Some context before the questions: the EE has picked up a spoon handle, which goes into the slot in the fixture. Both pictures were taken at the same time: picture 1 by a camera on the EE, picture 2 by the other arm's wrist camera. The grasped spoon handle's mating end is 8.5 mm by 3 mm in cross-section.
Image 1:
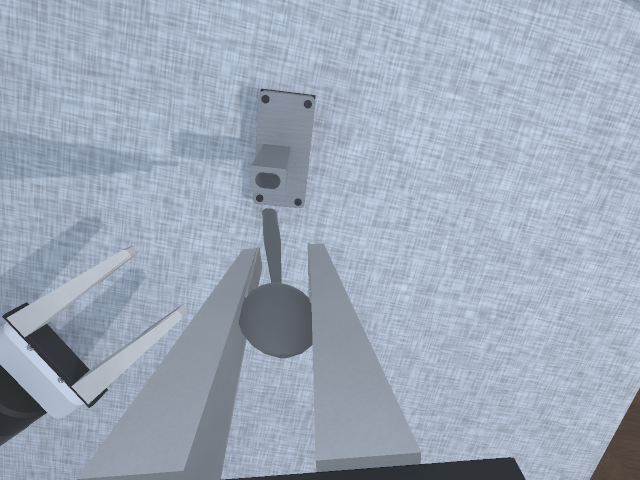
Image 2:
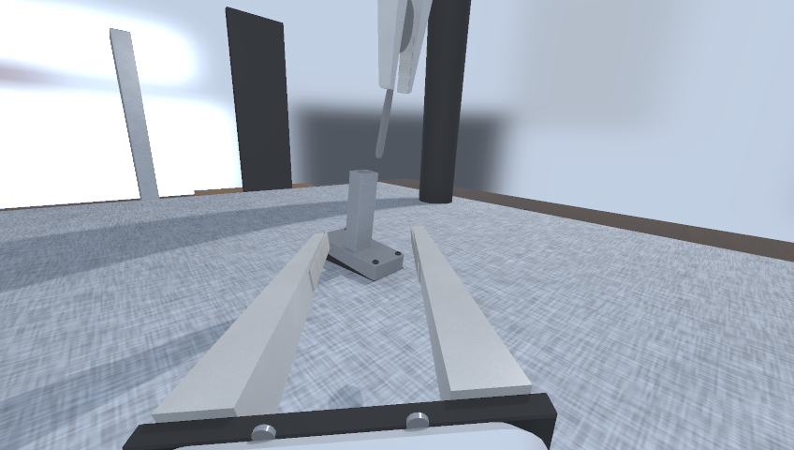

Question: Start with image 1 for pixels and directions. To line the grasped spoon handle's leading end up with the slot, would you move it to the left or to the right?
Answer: left

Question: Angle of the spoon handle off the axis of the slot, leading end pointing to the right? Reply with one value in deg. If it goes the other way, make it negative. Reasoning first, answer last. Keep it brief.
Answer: Leading end at [269, 209]
50 mm back along its center line: [272, 245]
If it were straight, that would be at [260, 244]
The difference has a component of 11.9 px to the right
At about 2.14 px/mm, that's 11.9 / 2.14 = 5.6 mm
Its tail end leans asin(5.6 / 50) = 6° that way, so its leading end points to the left
Final answer: -6

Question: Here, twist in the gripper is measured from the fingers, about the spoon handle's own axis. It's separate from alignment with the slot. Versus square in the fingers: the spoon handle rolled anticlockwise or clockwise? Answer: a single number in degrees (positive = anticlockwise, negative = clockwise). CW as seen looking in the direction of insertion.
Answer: -11

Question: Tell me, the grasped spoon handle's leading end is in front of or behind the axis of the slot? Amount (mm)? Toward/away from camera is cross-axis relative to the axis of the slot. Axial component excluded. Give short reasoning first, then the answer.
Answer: Image 1: leading end at [269, 209], slot at [267, 180]
Image 2: leading end at [378, 157], slot at [364, 171]
Let g be the gap along the axis, d the offset away from image 1's camera, and s the offset to the right in image 1
s ≈ 5.6 mm
In image 1 it looks 15.8 mm out along the axis: 0.27 g + 0.96 d - 0.04 s = 15.8
In image 2 it looks 13.6 mm out along the axis: 0.98 g - 0.15 d + 0.1 s = 13.6
Solving: g = 15.2 mm, d = 12.4 mm
Final answer: 12.4 mm behind

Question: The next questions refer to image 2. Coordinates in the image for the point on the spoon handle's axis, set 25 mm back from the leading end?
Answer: [383, 129]

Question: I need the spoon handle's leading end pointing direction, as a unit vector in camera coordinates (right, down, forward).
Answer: [-0.19, 0.95, 0.25]

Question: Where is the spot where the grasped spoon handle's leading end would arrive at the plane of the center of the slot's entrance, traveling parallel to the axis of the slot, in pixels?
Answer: [376, 174]

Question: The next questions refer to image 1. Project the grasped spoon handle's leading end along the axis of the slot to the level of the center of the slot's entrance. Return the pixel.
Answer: [271, 201]

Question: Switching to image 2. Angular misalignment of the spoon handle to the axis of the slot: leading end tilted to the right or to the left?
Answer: left

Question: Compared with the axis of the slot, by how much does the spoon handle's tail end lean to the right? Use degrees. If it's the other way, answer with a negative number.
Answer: +5
